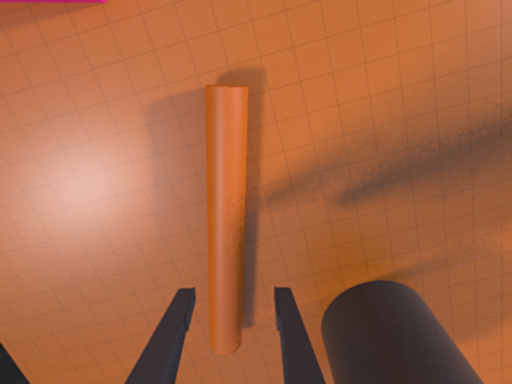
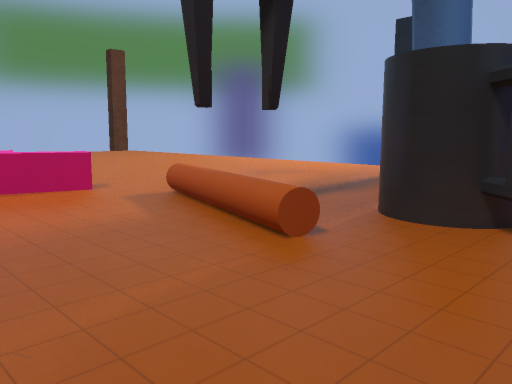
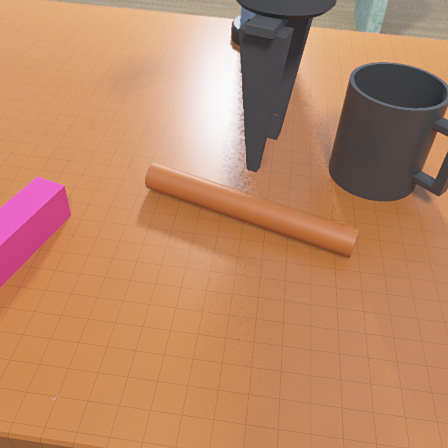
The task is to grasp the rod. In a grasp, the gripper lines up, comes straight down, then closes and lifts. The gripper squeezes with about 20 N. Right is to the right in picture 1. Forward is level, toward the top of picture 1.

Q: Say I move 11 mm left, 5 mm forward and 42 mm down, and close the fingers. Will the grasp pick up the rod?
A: No

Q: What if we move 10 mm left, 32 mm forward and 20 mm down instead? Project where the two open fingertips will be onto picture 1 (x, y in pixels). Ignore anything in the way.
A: (179, 219) and (254, 219)

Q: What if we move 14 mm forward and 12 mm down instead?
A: (197, 256) and (273, 256)
